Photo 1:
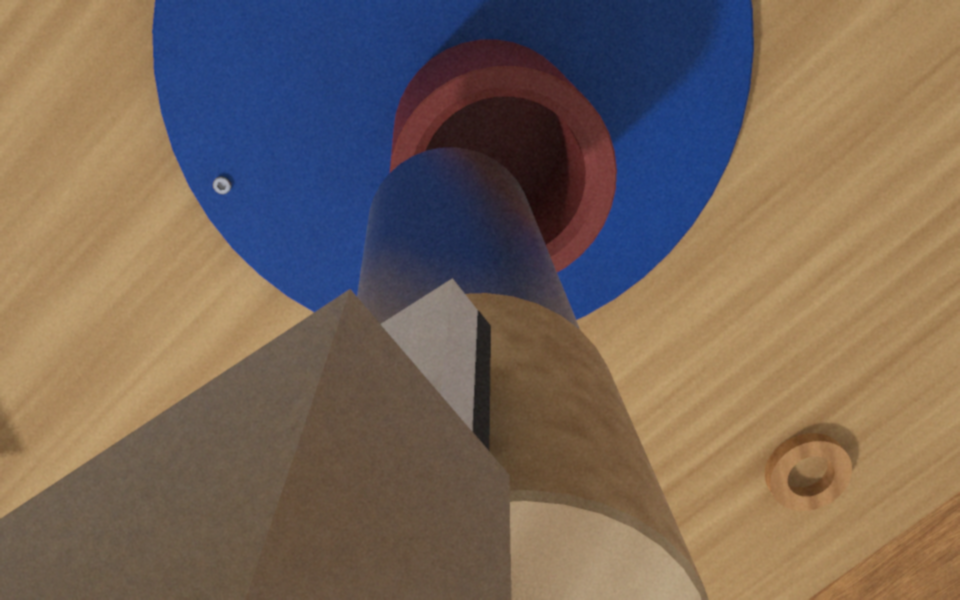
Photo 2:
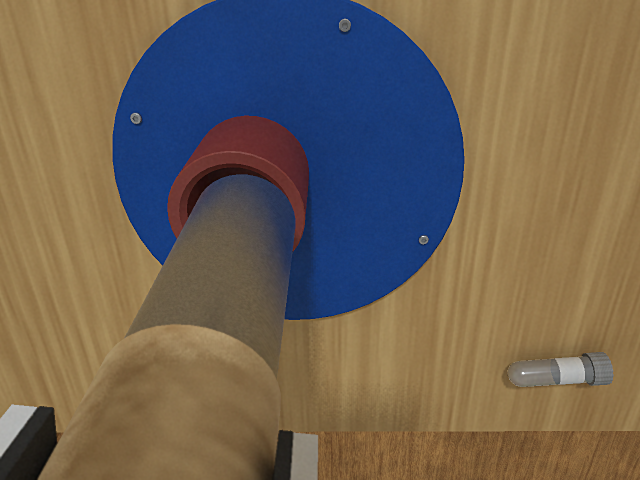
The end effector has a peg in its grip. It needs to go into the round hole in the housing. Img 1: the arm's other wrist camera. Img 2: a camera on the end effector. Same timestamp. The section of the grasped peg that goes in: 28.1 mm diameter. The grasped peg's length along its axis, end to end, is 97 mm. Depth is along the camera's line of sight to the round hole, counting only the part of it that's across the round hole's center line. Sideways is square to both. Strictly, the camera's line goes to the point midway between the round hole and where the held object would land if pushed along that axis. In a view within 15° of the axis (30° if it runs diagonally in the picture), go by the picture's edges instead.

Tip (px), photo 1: (450, 227)
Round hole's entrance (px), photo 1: (504, 183)
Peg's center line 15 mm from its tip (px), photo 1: (453, 258)
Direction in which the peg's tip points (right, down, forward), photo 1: [-0.07, -0.40, 0.91]
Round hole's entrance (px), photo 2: (236, 217)
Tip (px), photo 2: (245, 221)
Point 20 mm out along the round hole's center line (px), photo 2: (225, 248)
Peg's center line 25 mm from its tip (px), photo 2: (230, 269)
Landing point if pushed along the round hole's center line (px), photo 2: (254, 190)
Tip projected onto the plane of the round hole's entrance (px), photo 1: (445, 191)
